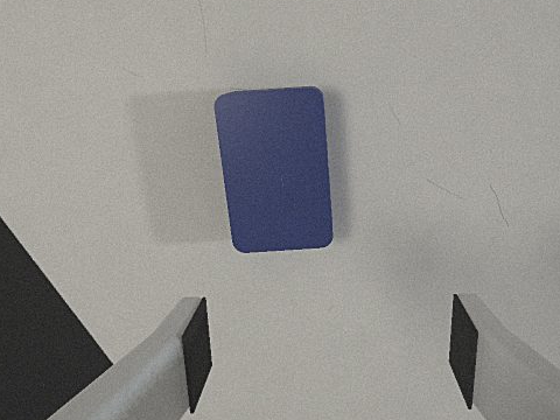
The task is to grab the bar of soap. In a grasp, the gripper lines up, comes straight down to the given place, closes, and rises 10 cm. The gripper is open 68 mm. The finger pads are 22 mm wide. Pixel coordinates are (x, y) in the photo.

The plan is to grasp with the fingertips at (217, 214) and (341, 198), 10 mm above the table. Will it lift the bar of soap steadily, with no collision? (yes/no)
yes
